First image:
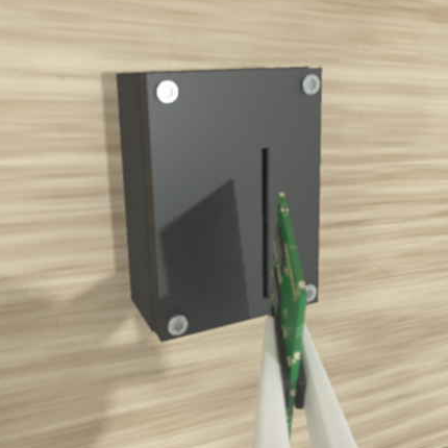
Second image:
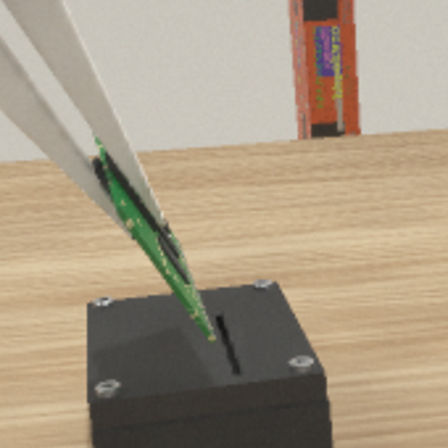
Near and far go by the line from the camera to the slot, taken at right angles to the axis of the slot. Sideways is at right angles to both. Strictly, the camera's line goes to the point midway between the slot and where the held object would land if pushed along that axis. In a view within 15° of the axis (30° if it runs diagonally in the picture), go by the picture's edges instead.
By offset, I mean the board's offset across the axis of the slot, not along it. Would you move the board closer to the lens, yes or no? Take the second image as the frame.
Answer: No

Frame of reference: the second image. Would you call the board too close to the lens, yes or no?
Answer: Yes

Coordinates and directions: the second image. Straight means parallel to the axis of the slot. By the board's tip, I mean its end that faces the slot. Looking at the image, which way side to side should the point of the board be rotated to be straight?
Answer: Left

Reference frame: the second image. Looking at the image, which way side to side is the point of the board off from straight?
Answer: Right

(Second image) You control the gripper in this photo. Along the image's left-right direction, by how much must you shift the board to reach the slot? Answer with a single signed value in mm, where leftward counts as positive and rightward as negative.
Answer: -7.3 mm

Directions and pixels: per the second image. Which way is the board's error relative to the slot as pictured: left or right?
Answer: Left

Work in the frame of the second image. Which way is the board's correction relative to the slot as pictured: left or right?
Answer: Right

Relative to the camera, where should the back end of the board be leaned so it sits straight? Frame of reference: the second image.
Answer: Away from the camera
